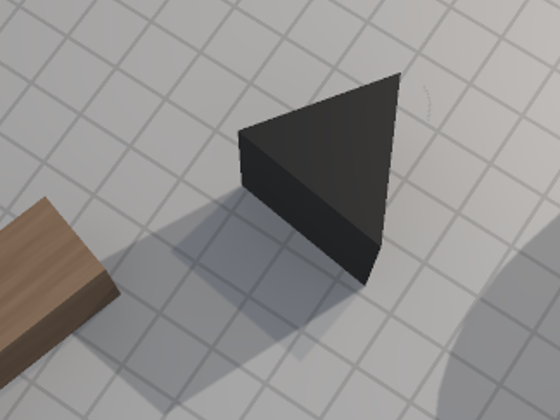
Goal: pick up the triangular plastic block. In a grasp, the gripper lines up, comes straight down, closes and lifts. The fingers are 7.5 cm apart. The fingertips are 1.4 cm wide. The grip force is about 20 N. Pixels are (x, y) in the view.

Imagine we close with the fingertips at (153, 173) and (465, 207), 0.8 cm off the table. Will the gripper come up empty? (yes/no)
no
